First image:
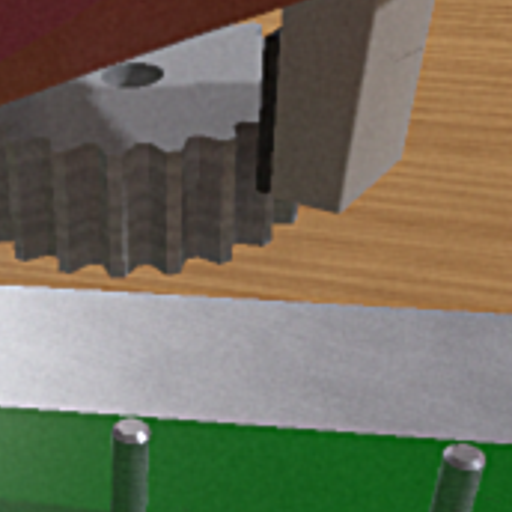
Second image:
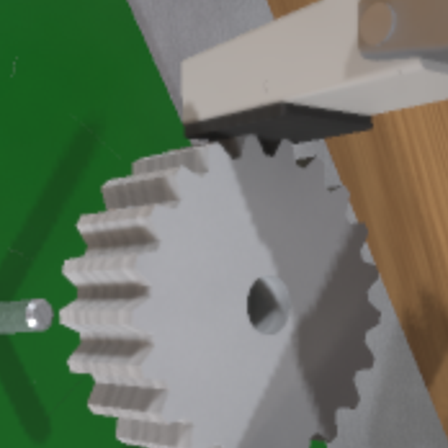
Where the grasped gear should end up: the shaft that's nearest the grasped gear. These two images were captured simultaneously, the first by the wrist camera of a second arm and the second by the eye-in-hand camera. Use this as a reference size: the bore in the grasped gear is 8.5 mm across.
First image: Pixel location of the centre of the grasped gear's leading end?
(134, 190)

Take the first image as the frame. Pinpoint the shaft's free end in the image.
(131, 426)

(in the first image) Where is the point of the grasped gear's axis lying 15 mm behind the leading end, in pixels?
(132, 90)

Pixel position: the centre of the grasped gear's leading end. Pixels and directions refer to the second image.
(190, 305)

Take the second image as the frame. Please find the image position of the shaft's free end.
(42, 314)

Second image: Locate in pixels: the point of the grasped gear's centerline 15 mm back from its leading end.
(258, 305)

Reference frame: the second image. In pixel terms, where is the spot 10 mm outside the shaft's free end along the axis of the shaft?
(71, 311)

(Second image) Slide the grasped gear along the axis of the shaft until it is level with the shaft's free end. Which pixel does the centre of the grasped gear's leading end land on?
(43, 318)

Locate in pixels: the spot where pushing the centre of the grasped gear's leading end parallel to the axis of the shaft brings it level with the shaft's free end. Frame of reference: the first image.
(127, 425)

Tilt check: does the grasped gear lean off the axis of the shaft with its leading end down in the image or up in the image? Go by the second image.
Up

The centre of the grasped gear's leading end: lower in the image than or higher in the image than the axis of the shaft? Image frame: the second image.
Lower

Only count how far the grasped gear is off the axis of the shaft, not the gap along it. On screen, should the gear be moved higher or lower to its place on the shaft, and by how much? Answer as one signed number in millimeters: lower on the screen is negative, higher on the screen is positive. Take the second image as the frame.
+0.8 mm

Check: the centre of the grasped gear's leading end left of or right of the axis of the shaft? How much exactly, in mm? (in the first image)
Left, 0.7 mm

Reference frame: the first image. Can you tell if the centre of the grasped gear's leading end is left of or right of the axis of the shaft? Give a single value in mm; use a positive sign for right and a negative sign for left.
-0.7

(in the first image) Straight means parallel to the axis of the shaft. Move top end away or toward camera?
toward

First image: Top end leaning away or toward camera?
away
